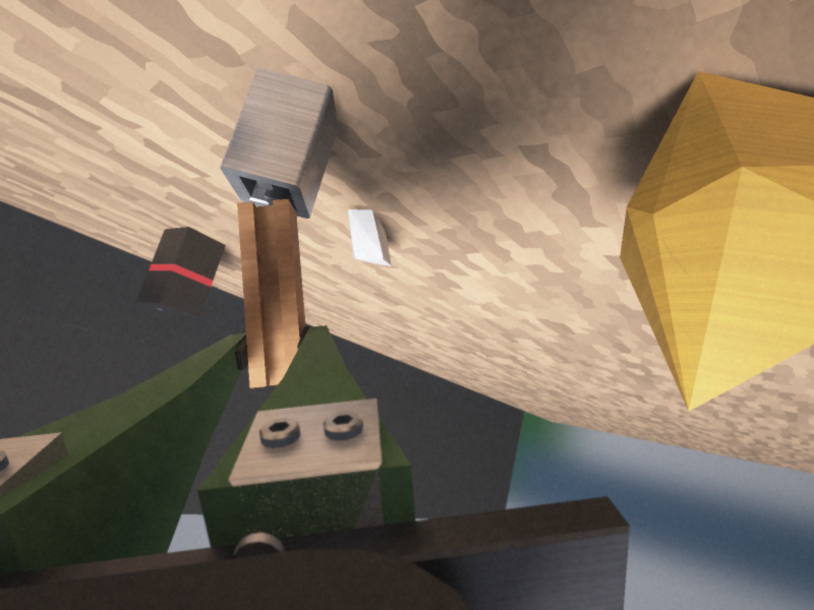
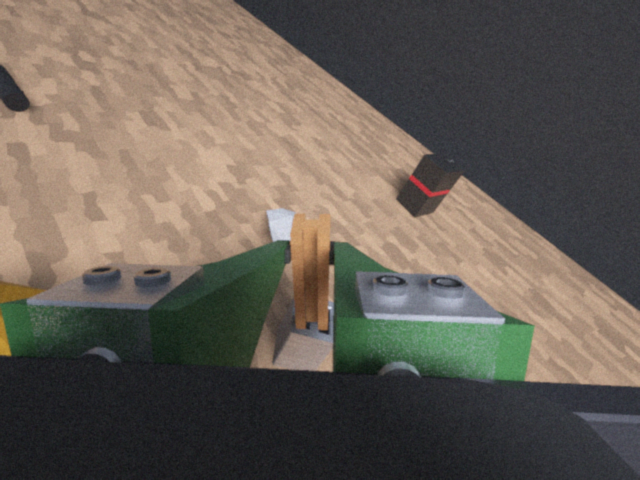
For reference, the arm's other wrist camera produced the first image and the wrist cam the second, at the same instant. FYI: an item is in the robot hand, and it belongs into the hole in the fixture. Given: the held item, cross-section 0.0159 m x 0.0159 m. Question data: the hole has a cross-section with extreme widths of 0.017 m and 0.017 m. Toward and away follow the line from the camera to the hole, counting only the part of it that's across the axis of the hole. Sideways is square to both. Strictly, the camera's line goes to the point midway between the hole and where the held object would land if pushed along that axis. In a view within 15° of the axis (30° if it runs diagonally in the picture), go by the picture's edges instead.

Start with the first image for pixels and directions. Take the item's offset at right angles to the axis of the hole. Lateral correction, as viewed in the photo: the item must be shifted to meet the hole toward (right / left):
Left
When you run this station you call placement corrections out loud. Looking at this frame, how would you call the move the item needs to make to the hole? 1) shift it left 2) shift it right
1
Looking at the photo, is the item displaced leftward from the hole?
No
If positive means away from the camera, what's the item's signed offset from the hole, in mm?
-7 mm
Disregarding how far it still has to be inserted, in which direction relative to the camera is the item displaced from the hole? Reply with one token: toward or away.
toward
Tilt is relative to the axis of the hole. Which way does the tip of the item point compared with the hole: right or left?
Left
